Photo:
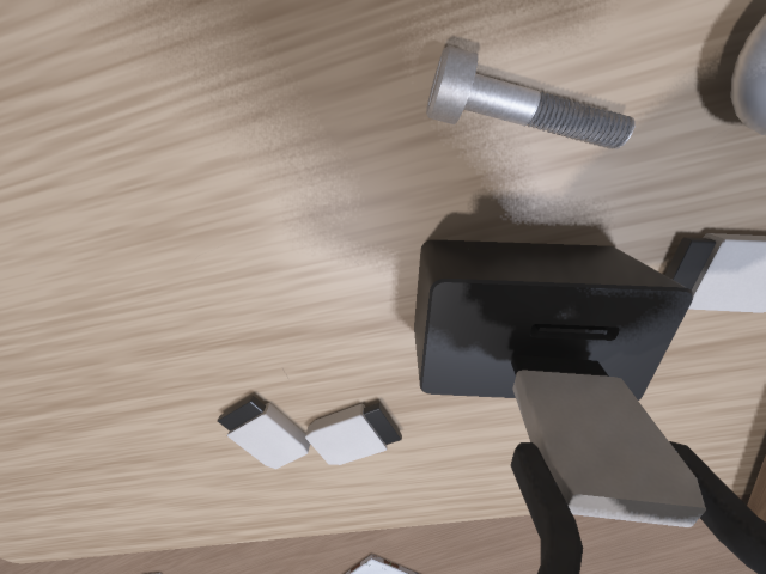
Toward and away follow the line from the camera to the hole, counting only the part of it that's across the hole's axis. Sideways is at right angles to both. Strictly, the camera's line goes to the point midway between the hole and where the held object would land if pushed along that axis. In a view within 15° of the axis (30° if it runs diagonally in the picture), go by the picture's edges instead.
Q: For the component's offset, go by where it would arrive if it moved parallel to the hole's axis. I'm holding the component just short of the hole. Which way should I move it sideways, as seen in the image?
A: Right.

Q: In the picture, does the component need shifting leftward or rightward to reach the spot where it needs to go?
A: It needs shifting rightward.

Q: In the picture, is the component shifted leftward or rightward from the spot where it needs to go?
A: It's shifted leftward.

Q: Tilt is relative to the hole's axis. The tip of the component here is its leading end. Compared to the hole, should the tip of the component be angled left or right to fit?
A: Left.

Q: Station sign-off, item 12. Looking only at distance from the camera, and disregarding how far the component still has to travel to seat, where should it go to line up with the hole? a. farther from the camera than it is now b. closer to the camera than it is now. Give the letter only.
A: b

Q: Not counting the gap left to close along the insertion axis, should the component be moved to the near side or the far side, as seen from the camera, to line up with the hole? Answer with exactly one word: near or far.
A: near

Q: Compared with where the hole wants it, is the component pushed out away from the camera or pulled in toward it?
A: Pushed out
